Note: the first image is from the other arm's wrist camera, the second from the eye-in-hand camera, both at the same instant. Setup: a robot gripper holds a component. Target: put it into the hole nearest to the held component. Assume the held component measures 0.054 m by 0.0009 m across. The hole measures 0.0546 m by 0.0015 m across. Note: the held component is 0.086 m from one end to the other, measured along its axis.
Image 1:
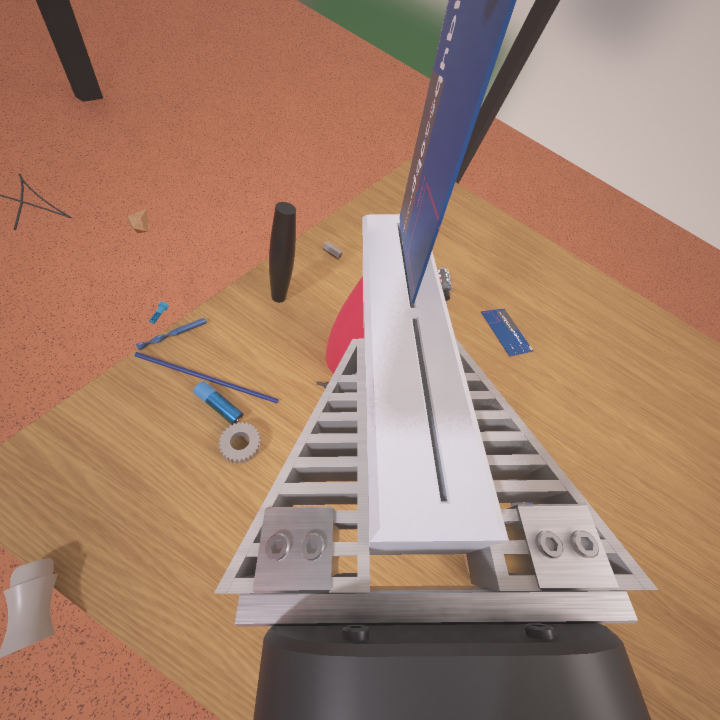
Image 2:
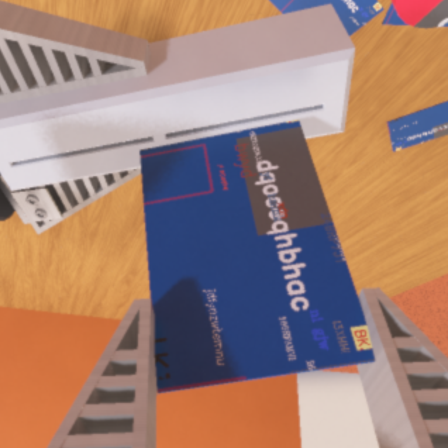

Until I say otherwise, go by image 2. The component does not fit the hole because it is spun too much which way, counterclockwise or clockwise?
clockwise

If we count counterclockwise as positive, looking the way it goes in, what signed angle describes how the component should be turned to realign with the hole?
1.7°

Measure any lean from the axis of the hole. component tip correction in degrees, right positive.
2.7

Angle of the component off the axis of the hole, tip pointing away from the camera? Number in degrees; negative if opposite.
-8.1

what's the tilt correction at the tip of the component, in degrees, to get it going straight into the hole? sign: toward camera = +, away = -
-8.1°

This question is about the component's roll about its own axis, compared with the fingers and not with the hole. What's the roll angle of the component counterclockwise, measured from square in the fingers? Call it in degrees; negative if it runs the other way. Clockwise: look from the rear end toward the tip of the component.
5.9

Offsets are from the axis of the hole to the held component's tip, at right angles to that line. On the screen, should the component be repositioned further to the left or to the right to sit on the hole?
It should be repositioned further to the right.

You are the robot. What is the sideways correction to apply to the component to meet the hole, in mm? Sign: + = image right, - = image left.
+9.0 mm
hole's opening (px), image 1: (404, 258)
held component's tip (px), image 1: (405, 254)
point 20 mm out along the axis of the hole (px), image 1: (411, 205)
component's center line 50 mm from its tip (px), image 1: (459, 48)
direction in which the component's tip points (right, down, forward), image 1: [-0.13, 0.64, 0.76]
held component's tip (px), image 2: (218, 135)
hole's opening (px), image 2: (243, 122)
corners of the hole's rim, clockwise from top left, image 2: (168, 133), (321, 105), (320, 109), (169, 137)
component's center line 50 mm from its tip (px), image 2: (242, 257)
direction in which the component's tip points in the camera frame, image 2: [-0.11, -0.89, 0.45]
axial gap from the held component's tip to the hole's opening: 7.7 mm
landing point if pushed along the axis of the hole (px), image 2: (216, 122)
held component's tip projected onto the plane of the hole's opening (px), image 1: (402, 272)
